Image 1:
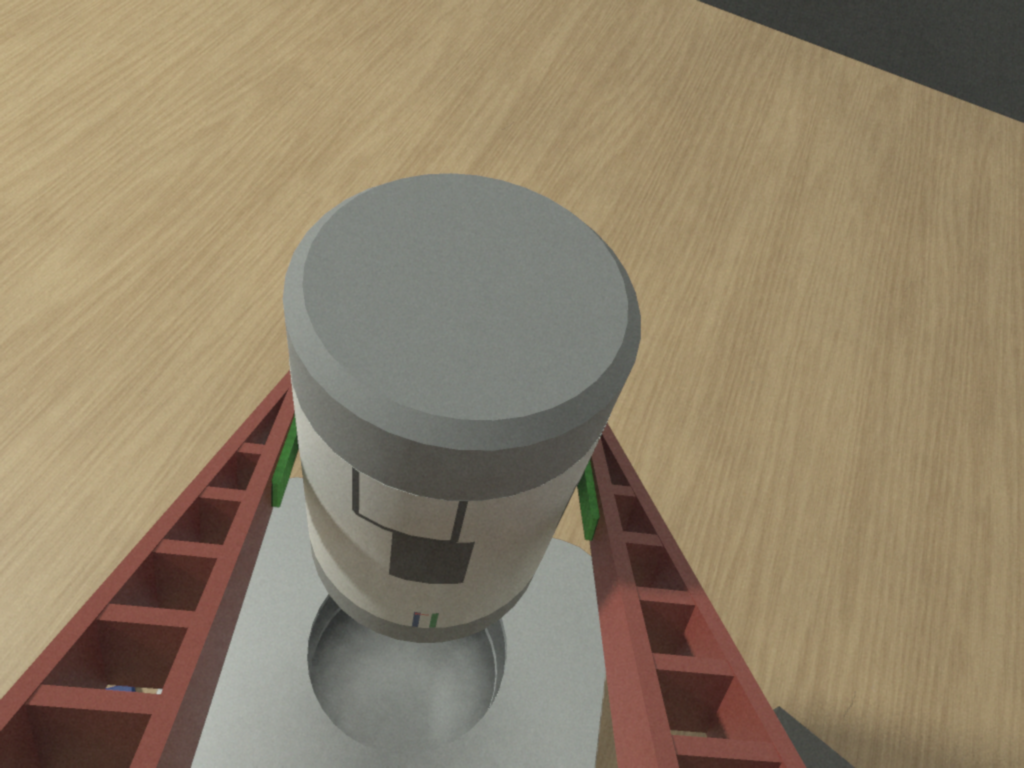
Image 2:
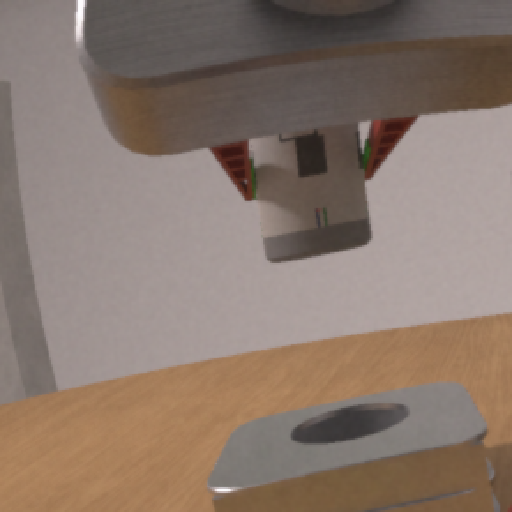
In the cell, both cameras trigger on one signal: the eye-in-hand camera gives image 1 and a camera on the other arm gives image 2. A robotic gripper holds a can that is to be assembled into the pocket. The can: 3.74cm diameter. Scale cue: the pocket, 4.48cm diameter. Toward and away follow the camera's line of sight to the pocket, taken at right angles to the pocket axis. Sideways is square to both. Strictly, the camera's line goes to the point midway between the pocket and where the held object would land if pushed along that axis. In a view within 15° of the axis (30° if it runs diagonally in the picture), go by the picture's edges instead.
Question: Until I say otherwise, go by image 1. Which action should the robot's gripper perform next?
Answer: It's lined up and straight, so push it straight in.
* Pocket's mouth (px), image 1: [409, 646]
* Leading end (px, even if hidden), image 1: [427, 532]
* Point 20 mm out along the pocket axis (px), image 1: [414, 616]
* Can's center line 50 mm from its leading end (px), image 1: [459, 347]
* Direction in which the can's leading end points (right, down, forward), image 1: [-0.16, 0.57, 0.81]
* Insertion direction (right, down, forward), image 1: [-0.16, 0.57, 0.80]
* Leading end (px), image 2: [319, 253]
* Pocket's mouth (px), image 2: [349, 421]
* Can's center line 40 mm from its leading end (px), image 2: [305, 138]
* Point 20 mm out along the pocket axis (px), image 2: [339, 368]
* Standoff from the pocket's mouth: 60.9 mm
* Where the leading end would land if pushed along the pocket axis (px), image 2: [348, 422]
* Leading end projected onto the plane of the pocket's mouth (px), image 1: [407, 646]
